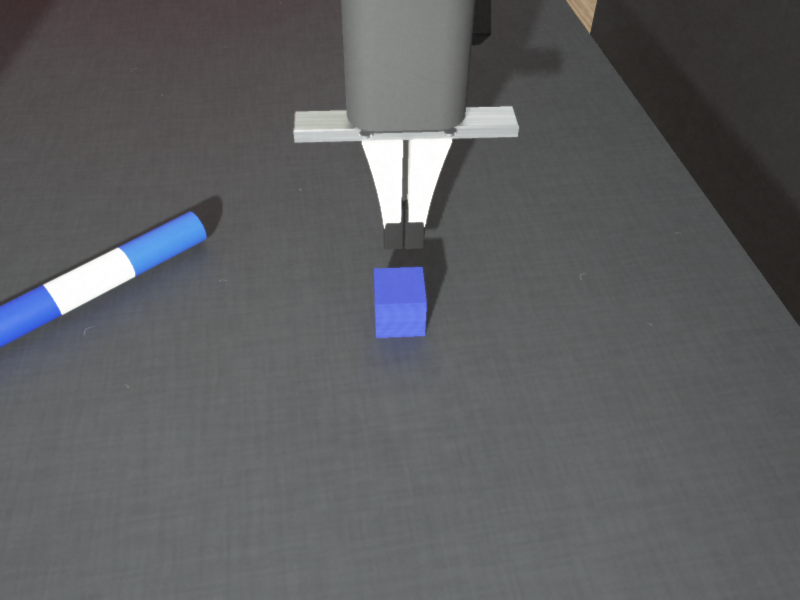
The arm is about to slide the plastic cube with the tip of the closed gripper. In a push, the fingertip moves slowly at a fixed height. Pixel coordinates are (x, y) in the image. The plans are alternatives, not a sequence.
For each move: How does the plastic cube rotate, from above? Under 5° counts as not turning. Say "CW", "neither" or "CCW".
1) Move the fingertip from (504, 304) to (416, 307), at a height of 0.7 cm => neither
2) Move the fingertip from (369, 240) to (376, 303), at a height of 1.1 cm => CCW
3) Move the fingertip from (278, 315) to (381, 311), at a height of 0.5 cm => neither
